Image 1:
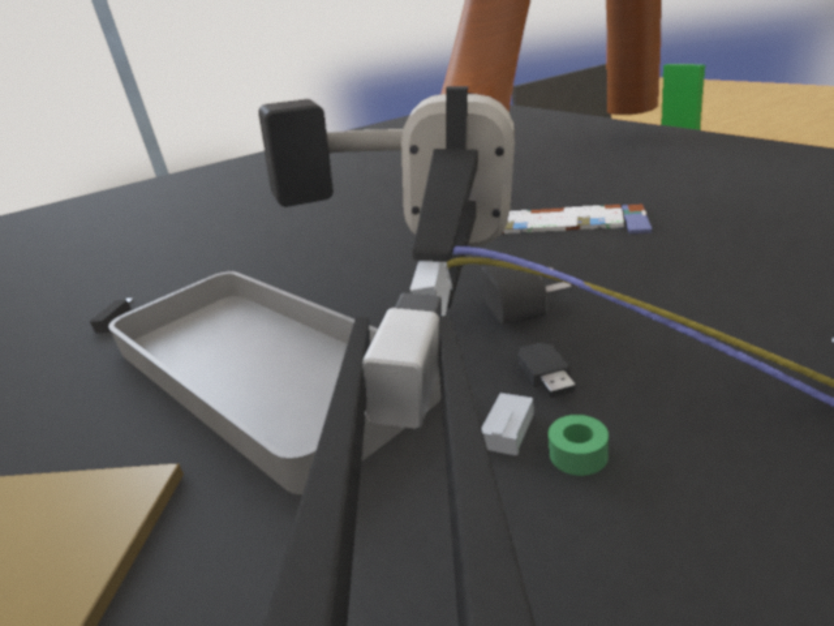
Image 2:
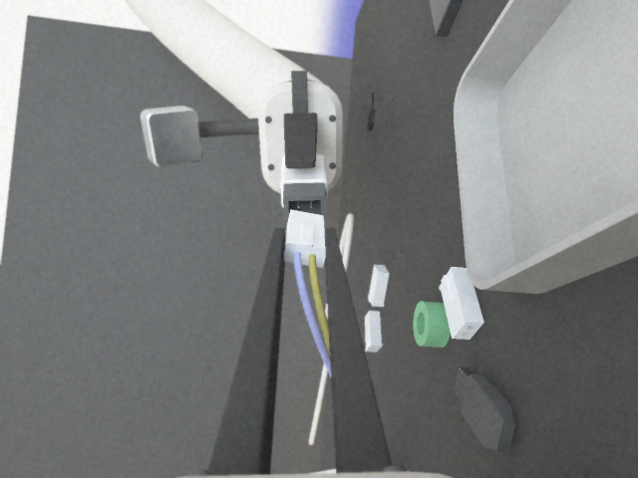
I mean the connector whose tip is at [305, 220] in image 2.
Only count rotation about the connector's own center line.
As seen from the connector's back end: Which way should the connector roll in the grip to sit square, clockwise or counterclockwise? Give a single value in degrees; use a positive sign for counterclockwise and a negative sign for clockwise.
+13

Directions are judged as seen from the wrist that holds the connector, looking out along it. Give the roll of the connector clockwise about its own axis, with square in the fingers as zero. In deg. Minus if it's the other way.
+13
